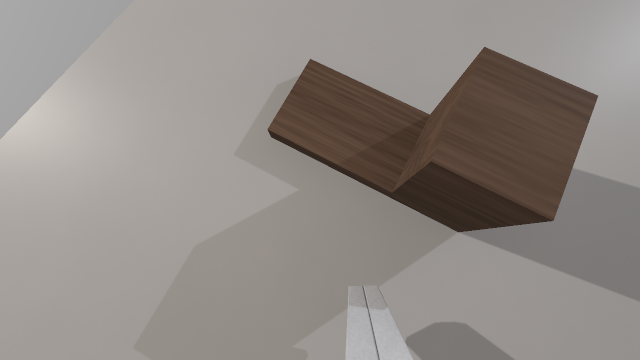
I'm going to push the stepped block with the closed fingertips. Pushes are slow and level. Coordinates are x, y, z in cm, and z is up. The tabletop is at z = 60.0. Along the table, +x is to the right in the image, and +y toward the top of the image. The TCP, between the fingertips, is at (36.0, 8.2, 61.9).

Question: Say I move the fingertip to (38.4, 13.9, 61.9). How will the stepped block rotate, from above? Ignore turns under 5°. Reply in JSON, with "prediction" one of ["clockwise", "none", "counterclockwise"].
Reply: {"prediction": "clockwise"}

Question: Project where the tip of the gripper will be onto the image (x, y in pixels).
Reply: (415, 156)

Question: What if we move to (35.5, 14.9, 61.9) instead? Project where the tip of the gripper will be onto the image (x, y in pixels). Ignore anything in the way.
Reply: (345, 132)

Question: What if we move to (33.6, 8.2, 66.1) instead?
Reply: (282, 332)
